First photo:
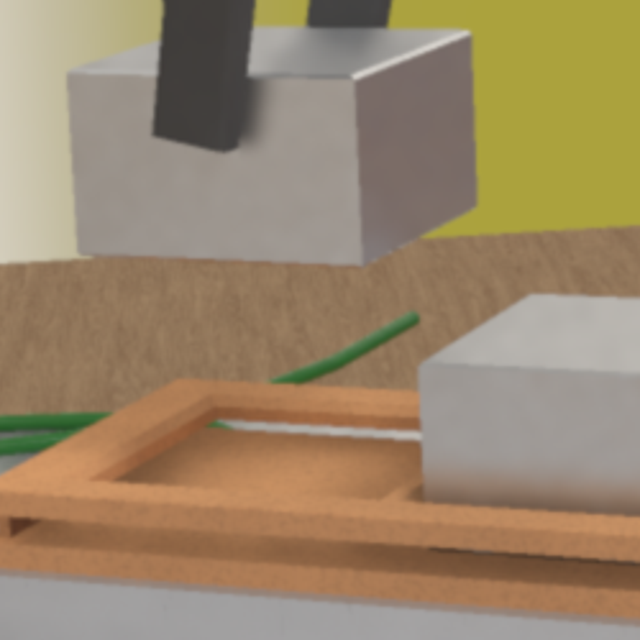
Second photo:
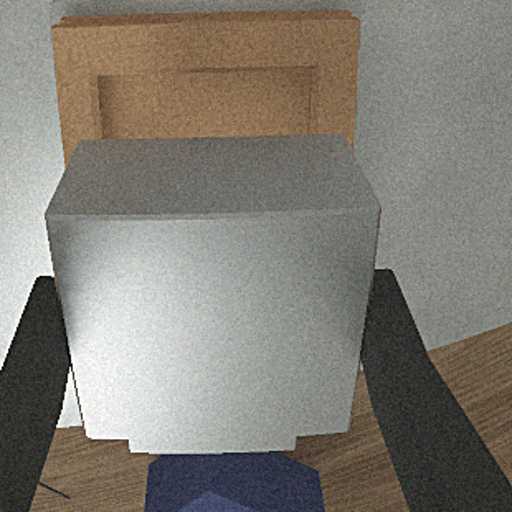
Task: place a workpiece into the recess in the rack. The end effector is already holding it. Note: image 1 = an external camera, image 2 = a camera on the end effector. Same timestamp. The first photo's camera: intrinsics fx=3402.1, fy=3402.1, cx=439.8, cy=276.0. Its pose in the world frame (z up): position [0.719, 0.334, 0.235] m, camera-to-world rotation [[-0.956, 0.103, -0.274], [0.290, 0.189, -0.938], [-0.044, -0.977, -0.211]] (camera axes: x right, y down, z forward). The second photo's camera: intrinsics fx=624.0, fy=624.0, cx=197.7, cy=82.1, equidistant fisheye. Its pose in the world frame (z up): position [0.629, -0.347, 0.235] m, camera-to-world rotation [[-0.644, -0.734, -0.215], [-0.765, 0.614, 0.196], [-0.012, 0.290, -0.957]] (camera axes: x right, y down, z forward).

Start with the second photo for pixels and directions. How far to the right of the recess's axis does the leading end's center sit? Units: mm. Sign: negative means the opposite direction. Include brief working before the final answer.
Leading end at (213, 248), recess at (206, 174)
Gap along the axis ≈ 42.1 mm
Pushed straight in, it lands at (211, 174)
Its miss has a component of 5.4 px to the right
Scale that way ≈ 3.31 px/mm
Offset = 5.4 / 3.31 = 1.6 mm
So: 1.6

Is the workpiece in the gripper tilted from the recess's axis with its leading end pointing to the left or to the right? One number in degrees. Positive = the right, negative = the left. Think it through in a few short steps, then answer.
Leading end at (213, 248)
30 mm back along its center line: (215, 326)
If it were straight, that would be at (214, 326)
The difference has a component of 0.7 px to the right
At about 5.01 px/mm, that's 0.7 / 5.01 = 0.1 mm
Its tail end leans asin(0.1 / 30) = 0° that way
So: 0
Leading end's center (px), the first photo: (282, 232)
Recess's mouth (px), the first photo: (290, 443)
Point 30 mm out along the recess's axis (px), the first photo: (282, 294)
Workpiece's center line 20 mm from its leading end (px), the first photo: (277, 130)
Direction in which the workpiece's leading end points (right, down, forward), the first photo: [0.04, 0.98, 0.21]
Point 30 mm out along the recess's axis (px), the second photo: (206, 223)
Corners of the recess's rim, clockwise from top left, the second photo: (95, 77), (312, 72), (304, 257), (112, 261)
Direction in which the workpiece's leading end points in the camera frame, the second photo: [0.01, -0.30, 0.96]
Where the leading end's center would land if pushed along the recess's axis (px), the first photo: (294, 441)
